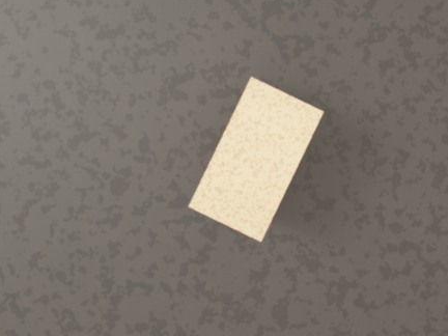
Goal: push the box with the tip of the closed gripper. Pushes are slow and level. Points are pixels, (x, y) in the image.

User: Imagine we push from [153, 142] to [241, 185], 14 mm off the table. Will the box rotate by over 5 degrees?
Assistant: Yes.
